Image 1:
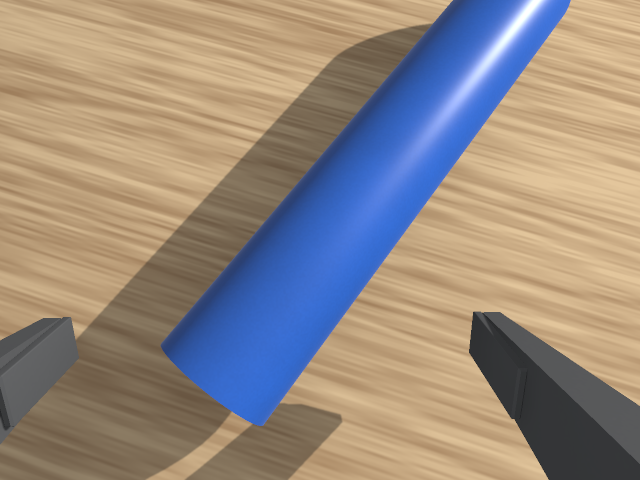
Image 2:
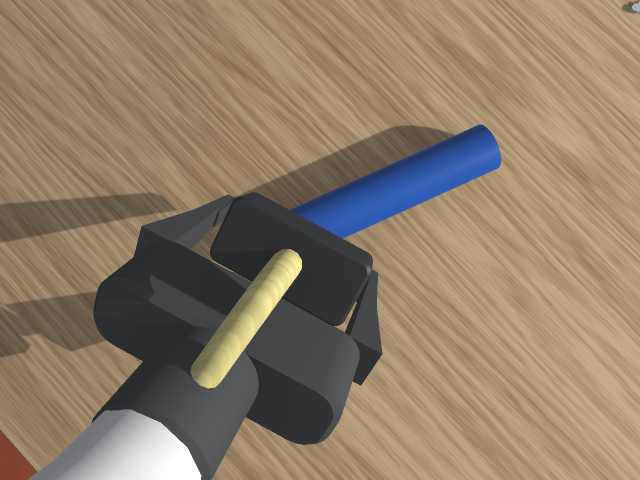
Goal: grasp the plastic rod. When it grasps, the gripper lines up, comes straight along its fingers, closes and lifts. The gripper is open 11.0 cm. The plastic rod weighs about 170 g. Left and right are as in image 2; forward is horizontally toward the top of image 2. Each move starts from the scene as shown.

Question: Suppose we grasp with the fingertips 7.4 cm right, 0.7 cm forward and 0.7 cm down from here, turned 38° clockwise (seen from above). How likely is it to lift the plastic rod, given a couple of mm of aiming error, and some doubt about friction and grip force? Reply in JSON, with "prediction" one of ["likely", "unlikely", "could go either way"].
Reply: {"prediction": "likely"}

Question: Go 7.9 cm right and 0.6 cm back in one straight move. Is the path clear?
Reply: No.

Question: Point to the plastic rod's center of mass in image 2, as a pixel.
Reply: [380, 195]

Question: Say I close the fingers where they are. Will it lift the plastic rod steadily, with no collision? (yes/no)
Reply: no

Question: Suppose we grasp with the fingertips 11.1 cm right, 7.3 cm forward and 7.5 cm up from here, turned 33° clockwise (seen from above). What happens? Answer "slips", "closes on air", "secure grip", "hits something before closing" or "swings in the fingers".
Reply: closes on air

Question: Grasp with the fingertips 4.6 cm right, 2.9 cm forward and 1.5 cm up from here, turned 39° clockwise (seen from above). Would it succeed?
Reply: No

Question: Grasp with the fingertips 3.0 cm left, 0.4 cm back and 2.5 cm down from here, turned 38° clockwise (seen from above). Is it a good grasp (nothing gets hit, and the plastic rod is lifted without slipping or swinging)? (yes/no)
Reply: no

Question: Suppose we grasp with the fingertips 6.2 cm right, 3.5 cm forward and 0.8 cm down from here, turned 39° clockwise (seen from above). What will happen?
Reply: It's held firmly, and lifts cleanly.

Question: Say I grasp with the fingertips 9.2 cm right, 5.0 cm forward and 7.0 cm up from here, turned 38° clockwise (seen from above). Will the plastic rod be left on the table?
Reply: Yes.

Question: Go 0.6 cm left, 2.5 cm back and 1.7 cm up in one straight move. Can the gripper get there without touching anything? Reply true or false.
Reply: true
